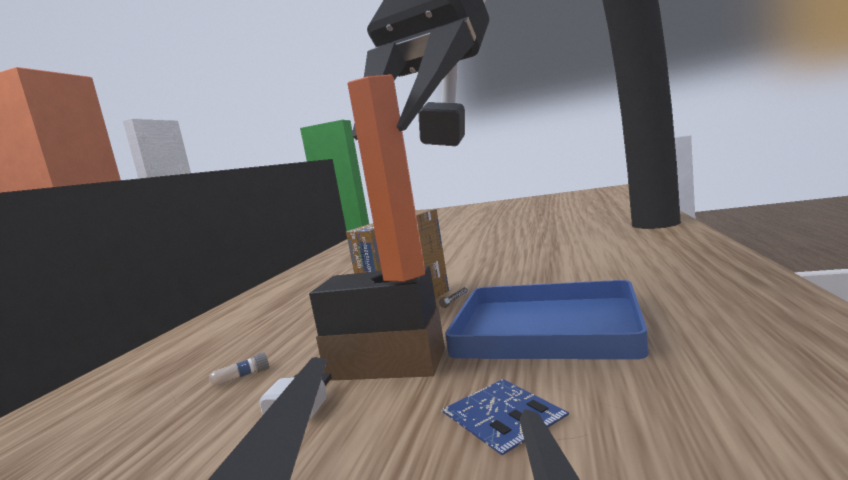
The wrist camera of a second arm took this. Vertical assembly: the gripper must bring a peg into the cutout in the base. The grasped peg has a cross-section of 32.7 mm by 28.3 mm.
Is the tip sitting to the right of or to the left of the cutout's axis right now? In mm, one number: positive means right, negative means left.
8.9

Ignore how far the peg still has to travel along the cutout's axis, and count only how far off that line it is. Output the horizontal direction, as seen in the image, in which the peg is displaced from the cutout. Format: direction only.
right

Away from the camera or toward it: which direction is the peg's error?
Toward the camera.

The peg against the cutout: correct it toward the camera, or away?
away

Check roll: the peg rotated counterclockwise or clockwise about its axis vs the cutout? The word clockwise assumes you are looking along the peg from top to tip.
clockwise

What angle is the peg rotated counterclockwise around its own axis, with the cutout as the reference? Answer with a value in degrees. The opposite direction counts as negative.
-17.6

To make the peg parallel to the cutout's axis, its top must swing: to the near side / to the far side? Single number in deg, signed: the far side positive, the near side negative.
2.1

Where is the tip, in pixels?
(404, 274)

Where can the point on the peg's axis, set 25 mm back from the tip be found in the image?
(398, 240)

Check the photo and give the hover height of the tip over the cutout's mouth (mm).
5.1

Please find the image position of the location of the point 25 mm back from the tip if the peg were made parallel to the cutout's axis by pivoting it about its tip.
(398, 239)

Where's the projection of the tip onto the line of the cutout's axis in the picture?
(391, 269)

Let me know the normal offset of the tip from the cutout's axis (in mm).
24.5
